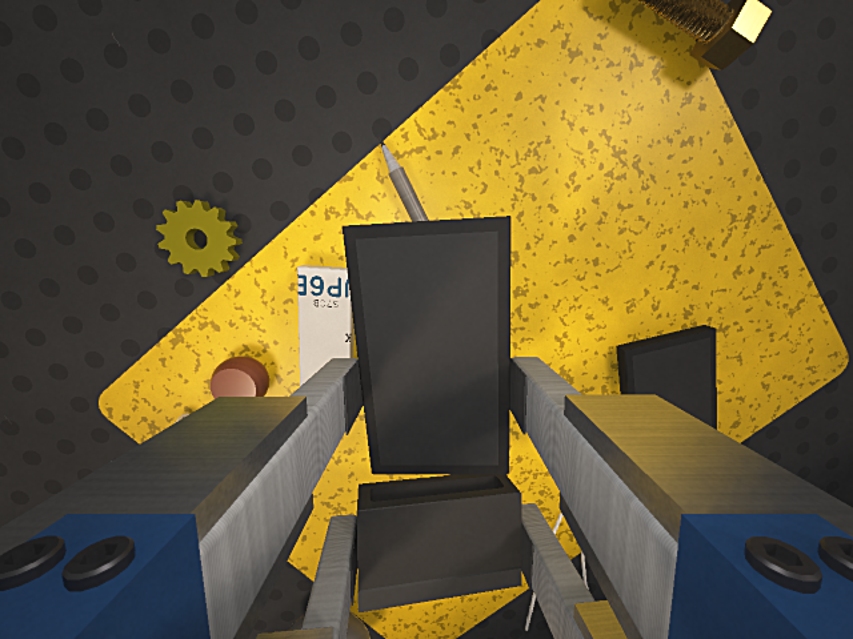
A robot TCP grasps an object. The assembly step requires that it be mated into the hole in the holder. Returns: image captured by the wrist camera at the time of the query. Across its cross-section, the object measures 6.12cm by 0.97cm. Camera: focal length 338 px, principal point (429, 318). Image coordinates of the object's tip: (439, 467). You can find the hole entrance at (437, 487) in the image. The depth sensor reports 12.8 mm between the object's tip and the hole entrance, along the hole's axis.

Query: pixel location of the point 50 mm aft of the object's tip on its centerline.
(433, 364)
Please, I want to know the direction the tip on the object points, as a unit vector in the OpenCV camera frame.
[0.06, 0.96, 0.26]
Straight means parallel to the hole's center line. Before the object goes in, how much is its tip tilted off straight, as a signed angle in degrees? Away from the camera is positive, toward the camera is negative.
+13.4°
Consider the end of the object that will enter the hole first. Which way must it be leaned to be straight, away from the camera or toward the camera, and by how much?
Toward the camera, 13.4°
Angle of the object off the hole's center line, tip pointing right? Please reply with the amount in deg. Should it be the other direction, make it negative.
2.4
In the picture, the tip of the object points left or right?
right
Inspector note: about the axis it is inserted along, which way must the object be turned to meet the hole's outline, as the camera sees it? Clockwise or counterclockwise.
counterclockwise
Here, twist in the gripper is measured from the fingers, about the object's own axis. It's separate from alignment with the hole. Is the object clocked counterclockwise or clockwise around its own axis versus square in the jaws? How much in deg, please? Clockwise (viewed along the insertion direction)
Clockwise, 3.2 degrees
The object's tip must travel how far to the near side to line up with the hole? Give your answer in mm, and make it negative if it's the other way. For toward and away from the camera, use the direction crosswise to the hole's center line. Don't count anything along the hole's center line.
-5.9
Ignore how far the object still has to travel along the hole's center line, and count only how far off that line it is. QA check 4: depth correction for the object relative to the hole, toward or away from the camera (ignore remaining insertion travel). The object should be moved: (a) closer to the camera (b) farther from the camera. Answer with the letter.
b
